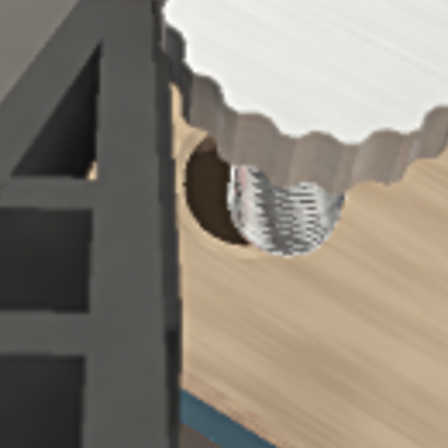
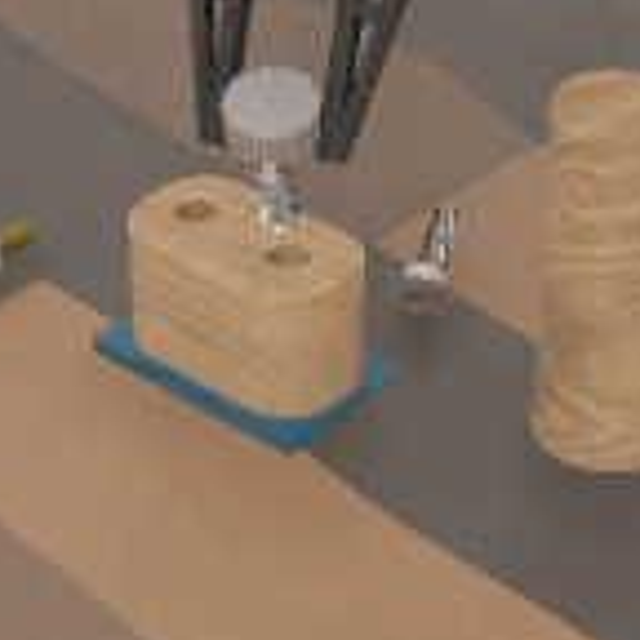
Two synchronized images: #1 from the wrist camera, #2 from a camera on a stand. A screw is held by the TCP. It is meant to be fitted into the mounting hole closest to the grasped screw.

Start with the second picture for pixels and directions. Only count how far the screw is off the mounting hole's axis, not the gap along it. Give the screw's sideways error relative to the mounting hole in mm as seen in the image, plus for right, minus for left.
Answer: -1.6 mm

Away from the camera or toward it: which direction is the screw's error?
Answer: Away from the camera.

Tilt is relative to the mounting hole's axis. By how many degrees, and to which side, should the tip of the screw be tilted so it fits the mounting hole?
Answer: 2° to the left

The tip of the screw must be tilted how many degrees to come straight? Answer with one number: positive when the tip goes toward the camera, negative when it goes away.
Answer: +17°
